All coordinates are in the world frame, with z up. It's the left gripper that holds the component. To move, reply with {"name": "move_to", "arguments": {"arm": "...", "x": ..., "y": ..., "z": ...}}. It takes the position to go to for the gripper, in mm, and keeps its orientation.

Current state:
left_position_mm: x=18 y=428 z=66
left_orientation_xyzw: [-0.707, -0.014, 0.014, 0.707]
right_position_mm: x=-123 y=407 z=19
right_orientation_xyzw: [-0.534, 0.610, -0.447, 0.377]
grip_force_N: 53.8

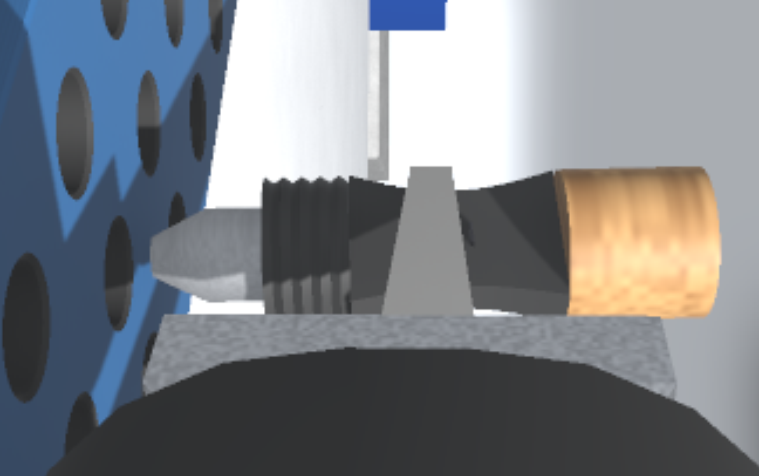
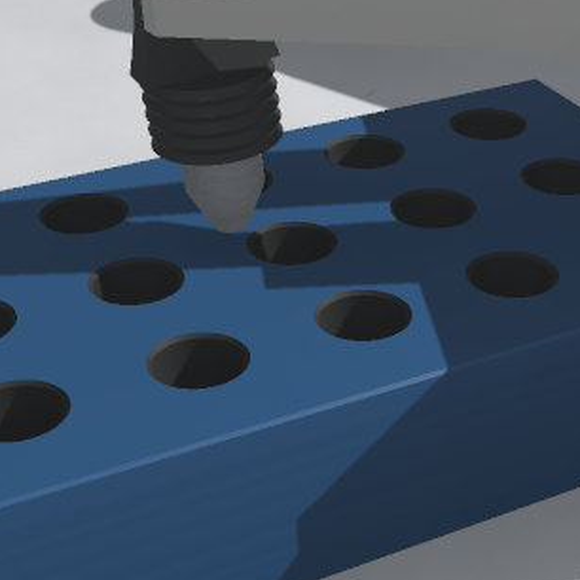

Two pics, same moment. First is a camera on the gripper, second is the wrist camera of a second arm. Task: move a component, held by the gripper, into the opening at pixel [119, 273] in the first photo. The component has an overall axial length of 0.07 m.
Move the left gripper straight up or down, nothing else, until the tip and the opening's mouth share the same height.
{"name": "move_to", "arguments": {"arm": "left", "x": 18, "y": 428, "z": 64}}

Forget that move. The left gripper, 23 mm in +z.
{"name": "move_to", "arguments": {"arm": "left", "x": 18, "y": 428, "z": 89}}
